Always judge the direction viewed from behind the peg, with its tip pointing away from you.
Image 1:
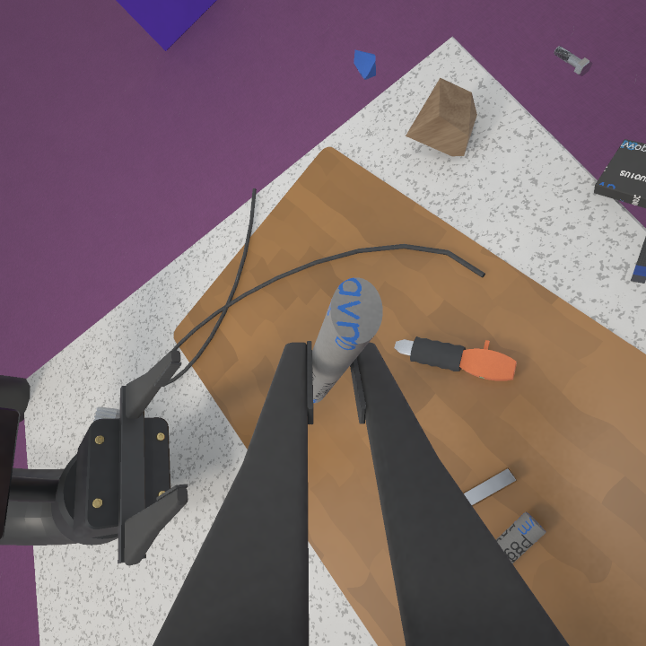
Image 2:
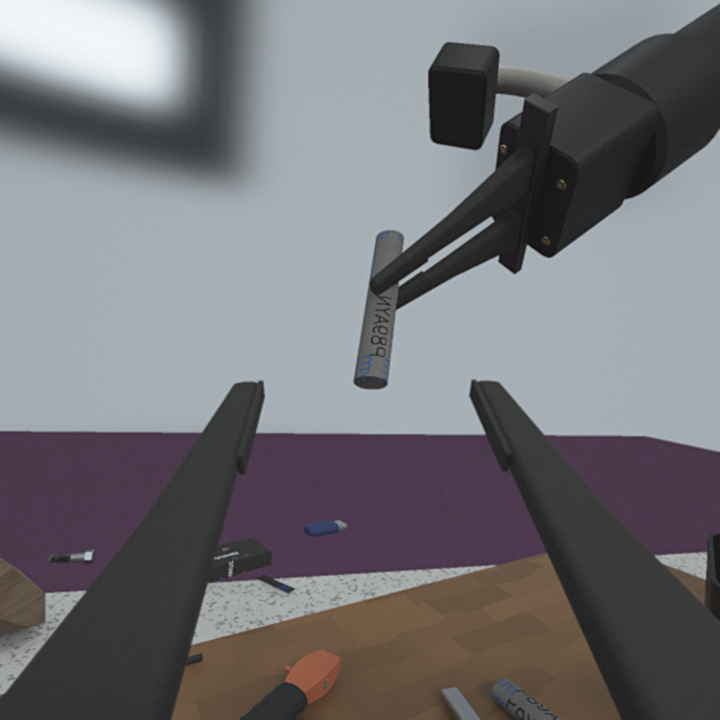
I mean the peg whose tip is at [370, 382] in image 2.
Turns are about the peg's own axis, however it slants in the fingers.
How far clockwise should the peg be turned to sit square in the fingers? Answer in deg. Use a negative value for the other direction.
-5
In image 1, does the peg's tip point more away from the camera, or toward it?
away
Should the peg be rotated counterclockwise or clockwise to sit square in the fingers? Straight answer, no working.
counterclockwise
